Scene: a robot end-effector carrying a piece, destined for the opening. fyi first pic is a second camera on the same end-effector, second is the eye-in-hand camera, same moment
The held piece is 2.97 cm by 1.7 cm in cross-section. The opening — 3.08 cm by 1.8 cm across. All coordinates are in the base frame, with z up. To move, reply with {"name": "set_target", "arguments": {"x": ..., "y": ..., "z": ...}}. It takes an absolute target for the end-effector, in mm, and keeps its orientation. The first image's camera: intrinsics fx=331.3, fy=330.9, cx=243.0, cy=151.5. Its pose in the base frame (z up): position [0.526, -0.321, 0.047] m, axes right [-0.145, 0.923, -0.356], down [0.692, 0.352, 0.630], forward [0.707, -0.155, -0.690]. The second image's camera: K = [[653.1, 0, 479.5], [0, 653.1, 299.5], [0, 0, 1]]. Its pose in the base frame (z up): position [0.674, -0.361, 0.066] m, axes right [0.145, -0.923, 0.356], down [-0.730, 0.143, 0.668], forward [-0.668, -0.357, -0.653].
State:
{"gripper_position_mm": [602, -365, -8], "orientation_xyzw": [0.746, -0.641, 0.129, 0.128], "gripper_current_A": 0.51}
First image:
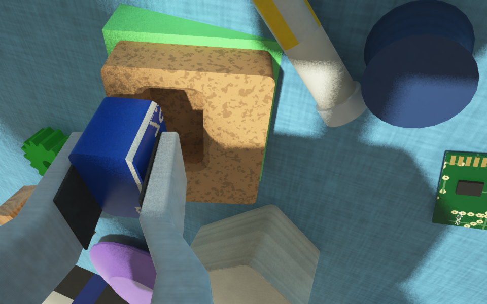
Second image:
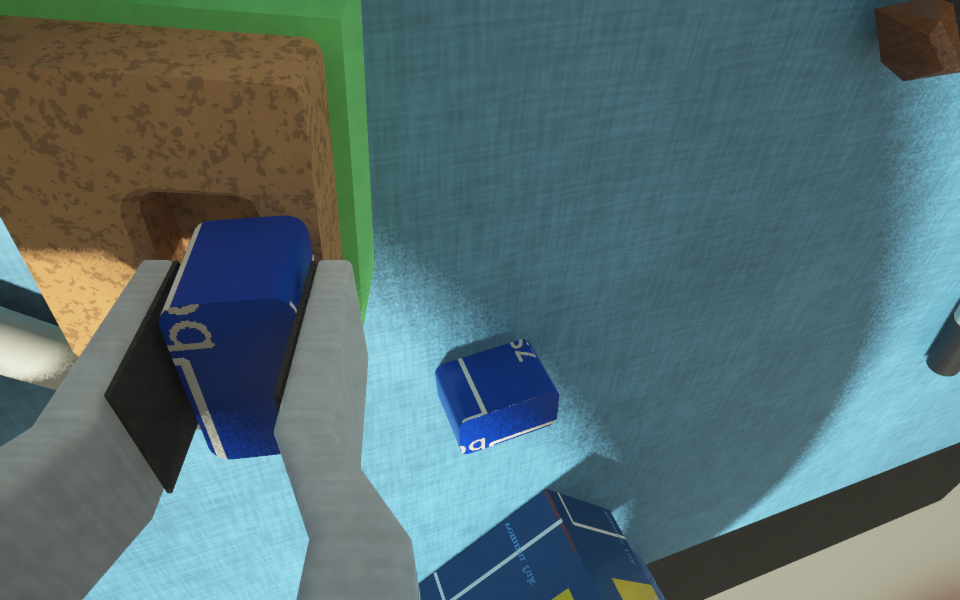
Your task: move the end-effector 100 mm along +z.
{"name": "set_target", "arguments": {"x": 602, "y": -365, "z": 92}}

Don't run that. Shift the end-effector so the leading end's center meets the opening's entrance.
{"name": "set_target", "arguments": {"x": 602, "y": -357, "z": -14}}
